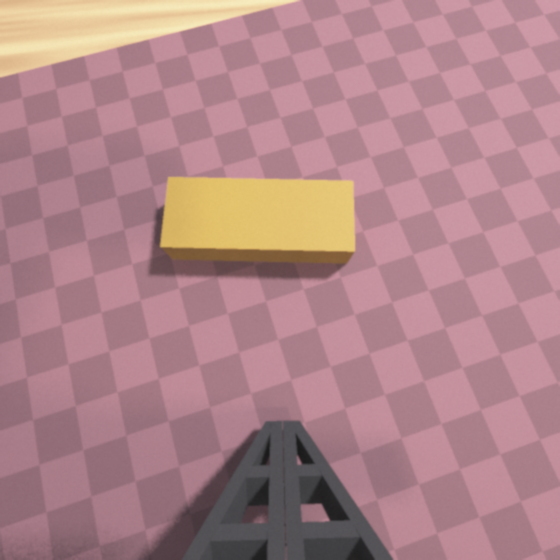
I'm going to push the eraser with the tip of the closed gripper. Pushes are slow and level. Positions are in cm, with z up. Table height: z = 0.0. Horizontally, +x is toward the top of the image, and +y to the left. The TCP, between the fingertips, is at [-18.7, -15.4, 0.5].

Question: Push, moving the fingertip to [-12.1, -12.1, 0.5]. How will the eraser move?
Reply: It slides, and turns clockwise by about 25° (seen from above).

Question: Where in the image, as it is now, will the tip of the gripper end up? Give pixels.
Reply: [180, 212]

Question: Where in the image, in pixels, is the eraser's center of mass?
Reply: [260, 221]

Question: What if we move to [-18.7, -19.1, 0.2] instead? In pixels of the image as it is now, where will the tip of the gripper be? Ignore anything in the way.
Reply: [412, 428]
